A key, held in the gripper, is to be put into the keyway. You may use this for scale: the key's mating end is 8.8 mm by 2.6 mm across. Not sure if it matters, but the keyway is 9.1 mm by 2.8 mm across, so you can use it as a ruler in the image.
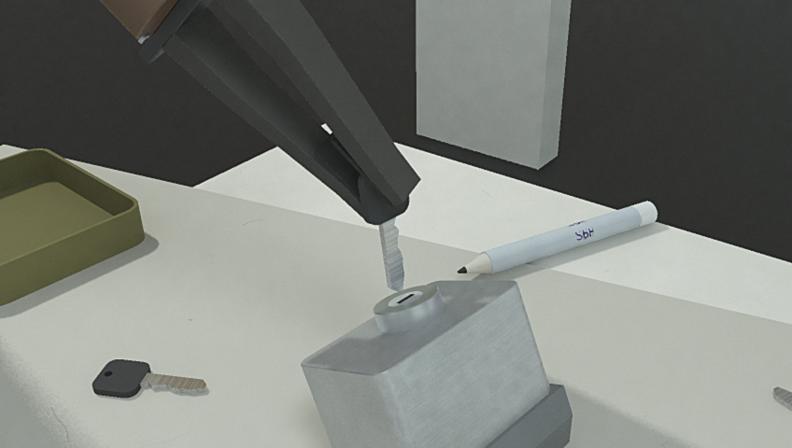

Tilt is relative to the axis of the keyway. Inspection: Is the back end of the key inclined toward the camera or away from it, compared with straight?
The back end is inclined 11° toward the camera.
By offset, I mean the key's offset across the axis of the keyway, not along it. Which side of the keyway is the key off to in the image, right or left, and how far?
Left, 1.6 mm
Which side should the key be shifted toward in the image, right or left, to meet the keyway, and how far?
Right, 1.6 mm
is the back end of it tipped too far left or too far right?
right
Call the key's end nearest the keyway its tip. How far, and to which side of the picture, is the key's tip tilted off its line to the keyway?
10° to the left
